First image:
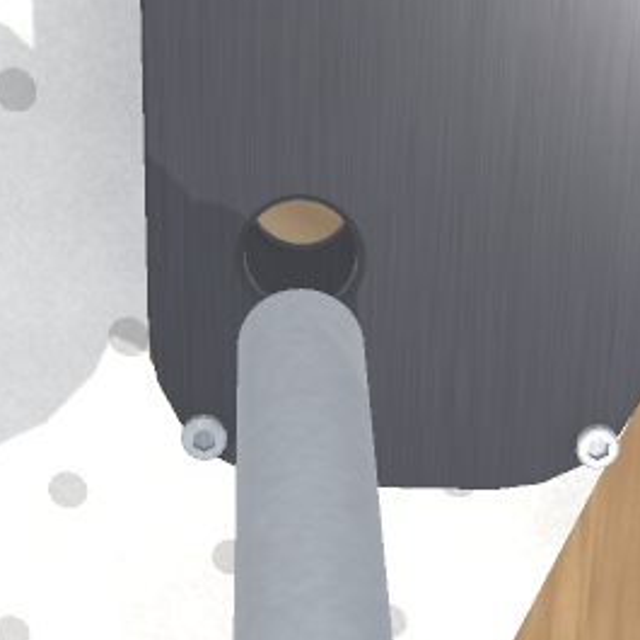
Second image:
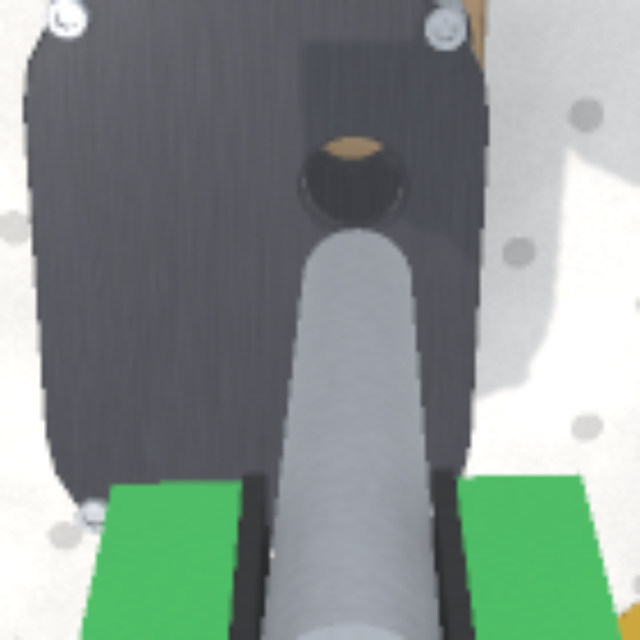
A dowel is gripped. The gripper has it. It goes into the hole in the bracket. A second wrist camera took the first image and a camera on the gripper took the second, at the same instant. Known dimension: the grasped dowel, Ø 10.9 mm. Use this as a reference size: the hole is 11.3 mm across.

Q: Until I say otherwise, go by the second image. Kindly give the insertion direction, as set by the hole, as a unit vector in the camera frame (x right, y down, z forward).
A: [-0.08, -0.47, 0.88]

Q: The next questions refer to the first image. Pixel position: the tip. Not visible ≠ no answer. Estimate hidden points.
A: [300, 343]

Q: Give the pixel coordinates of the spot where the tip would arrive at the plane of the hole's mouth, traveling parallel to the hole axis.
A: [300, 257]

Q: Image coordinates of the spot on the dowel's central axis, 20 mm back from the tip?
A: [305, 456]

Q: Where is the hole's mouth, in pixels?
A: [300, 259]

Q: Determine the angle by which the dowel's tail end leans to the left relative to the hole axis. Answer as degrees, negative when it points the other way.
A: -1

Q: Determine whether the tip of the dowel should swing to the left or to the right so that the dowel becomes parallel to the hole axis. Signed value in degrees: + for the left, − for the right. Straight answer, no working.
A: -1

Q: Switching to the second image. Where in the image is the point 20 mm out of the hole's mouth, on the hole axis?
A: [356, 254]

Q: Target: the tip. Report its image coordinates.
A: [357, 280]

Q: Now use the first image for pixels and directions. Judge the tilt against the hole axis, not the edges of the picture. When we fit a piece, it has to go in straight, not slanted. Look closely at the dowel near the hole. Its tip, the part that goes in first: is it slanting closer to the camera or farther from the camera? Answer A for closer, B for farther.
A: A

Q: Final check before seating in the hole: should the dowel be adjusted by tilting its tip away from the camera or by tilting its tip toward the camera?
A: It should be adjusted by tilting its tip 7° away from the camera.

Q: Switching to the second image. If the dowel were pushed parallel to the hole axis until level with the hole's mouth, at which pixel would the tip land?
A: [354, 187]

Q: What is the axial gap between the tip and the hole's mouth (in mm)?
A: 26

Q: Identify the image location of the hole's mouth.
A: [354, 186]

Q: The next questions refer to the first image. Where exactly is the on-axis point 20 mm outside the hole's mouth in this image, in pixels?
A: [300, 322]

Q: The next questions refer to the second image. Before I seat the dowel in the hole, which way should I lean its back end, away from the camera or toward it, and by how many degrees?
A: Away from the camera, by 7 degrees.
